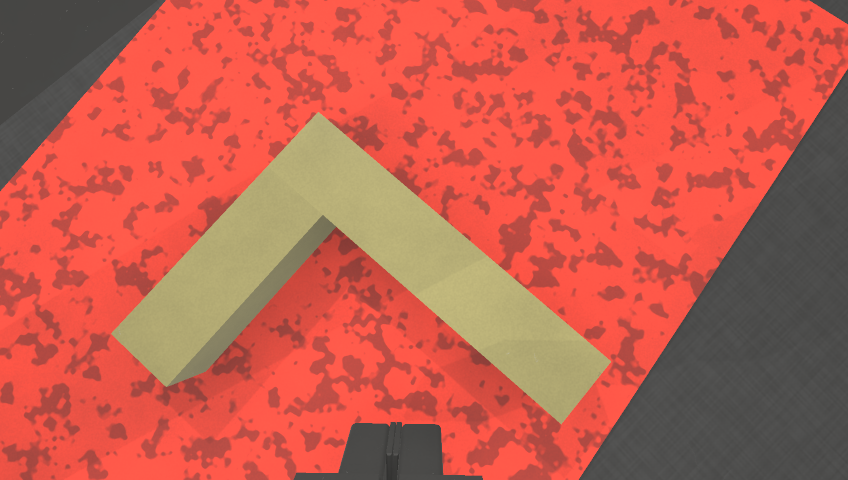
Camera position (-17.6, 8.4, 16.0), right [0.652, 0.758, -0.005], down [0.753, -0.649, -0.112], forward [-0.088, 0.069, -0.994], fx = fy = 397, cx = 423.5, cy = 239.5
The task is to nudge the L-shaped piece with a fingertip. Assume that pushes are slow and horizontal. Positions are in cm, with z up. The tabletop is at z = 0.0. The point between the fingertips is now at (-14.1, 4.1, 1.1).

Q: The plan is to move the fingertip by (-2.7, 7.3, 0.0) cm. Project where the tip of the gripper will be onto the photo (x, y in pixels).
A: (498, 250)

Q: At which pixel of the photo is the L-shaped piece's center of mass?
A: (360, 267)

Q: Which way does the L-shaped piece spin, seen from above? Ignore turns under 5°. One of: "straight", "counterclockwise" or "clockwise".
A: counterclockwise
